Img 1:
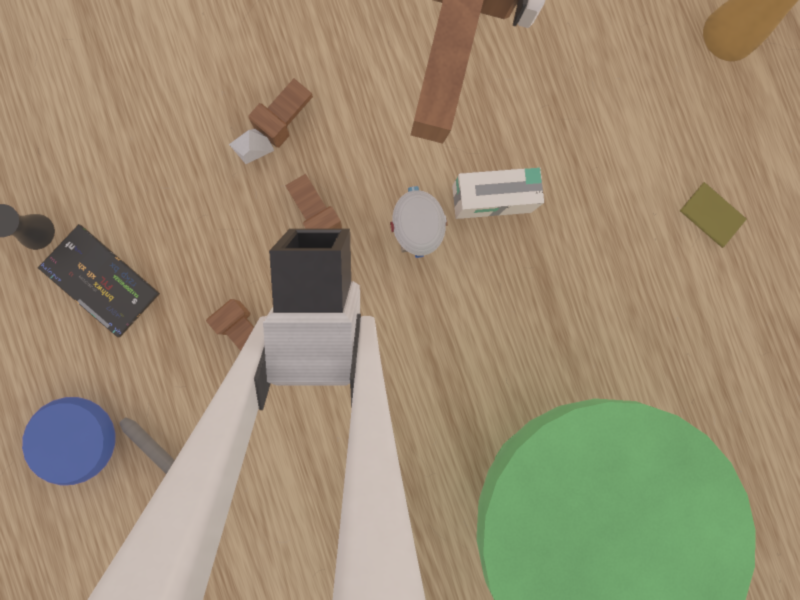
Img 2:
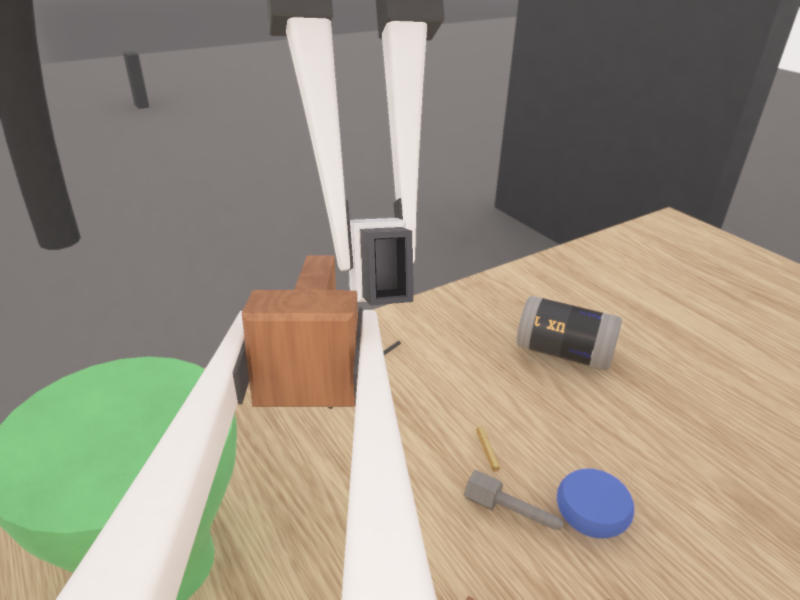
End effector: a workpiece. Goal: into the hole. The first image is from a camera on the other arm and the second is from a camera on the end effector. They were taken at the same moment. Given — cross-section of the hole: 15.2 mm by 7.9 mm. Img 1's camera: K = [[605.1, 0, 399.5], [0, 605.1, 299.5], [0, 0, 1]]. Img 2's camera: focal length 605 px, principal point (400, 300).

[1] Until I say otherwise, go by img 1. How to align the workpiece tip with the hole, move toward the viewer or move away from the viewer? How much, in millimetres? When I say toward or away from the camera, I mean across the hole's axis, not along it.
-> 2 mm away
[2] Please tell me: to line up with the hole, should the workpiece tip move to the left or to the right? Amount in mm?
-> 20 mm left
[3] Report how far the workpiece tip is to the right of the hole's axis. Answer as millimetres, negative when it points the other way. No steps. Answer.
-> 20
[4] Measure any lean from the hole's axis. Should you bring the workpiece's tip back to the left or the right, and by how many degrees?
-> The right, 14°
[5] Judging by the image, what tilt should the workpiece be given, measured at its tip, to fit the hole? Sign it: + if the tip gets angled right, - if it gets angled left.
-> 14°
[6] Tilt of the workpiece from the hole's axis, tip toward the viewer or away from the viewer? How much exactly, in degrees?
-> 12° toward
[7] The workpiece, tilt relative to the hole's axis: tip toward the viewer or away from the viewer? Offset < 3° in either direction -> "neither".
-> Toward
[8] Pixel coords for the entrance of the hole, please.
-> (313, 238)
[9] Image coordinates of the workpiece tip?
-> (429, 133)
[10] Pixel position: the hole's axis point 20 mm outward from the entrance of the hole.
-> (307, 121)
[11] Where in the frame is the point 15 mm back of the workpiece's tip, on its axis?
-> (451, 43)
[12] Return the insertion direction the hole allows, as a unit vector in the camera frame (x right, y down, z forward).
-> [0.00, 0.95, 0.30]
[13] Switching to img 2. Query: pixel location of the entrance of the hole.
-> (391, 268)
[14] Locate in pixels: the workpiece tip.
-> (322, 283)
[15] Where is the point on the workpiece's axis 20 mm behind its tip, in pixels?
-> (311, 323)
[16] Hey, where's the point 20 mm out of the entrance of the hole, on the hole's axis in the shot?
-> (412, 281)
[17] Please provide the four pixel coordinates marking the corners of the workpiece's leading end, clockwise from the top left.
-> (306, 255), (334, 255), (336, 310), (310, 310)
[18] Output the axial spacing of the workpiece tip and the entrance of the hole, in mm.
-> 18
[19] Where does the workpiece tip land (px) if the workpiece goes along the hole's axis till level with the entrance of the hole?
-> (312, 270)
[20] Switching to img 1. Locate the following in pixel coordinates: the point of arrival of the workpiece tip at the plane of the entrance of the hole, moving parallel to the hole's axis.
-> (427, 239)
